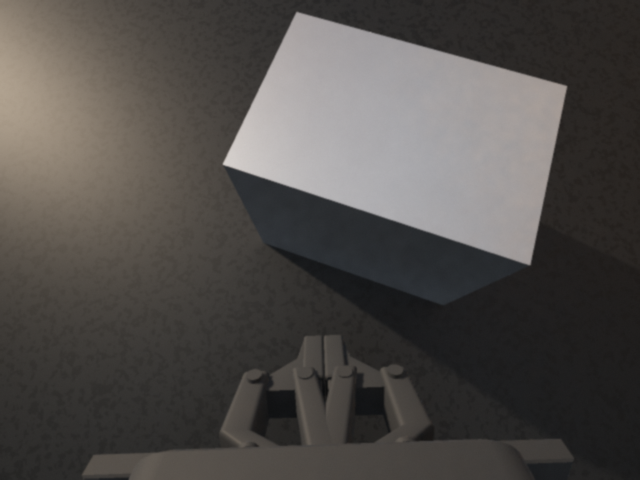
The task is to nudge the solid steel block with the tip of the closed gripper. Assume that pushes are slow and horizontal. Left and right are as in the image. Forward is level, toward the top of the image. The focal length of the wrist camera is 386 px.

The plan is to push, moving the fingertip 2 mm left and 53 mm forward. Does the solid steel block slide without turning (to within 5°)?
No.

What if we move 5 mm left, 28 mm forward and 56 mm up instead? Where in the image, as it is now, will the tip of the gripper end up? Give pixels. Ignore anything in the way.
[303, 225]

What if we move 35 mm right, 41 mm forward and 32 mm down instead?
[398, 260]
